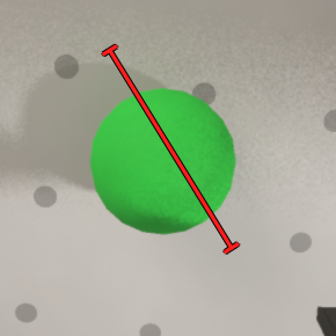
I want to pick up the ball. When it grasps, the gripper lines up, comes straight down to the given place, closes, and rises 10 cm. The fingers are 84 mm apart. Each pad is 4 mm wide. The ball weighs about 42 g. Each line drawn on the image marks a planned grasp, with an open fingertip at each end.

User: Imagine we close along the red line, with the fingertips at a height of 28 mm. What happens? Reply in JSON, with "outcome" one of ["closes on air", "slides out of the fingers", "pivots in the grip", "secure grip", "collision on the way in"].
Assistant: {"outcome": "secure grip"}
